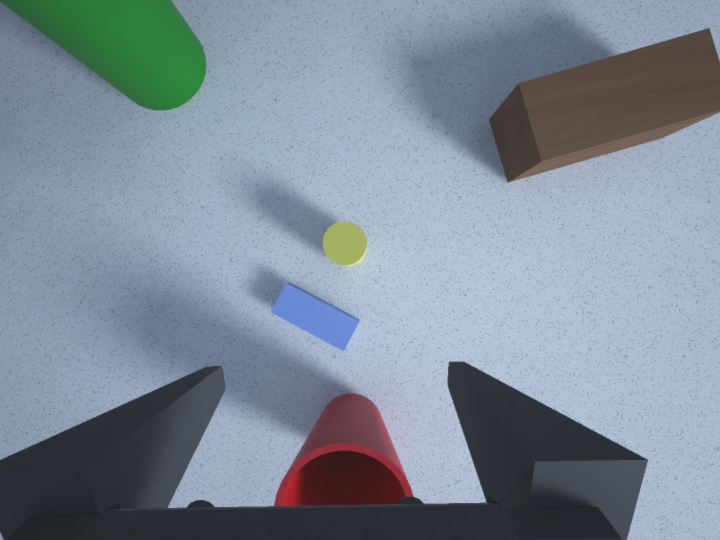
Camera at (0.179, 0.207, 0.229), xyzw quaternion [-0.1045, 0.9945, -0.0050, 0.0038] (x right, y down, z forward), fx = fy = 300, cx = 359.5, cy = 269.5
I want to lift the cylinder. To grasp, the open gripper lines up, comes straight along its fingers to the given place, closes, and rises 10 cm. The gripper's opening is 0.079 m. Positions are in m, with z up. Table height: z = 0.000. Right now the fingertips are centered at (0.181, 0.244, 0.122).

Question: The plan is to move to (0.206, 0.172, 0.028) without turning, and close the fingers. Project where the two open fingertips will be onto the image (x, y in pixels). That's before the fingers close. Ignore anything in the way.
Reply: (275, 216) and (392, 213)

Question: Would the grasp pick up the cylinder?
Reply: No.

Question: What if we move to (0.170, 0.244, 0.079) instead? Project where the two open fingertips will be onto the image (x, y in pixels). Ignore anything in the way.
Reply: (285, 351) and (444, 348)

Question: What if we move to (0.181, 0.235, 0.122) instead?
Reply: (229, 352) and (453, 348)

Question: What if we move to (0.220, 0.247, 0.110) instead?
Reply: (140, 354) and (339, 350)

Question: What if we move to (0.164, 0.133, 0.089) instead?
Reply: (341, 129) and (509, 125)

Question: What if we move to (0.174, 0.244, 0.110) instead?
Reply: (255, 369) and (454, 365)

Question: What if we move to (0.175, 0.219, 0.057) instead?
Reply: (294, 297) and (433, 294)

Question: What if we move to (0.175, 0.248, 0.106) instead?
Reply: (253, 376) and (447, 372)

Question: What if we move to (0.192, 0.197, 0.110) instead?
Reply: (234, 244) and (434, 240)
